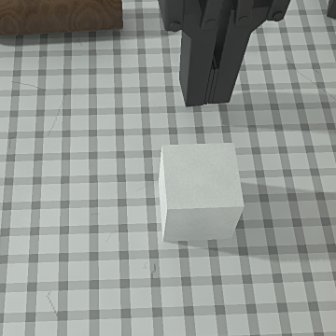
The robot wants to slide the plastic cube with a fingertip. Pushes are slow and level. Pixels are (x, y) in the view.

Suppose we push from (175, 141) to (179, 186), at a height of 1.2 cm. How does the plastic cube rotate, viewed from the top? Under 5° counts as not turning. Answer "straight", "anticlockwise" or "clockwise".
anticlockwise
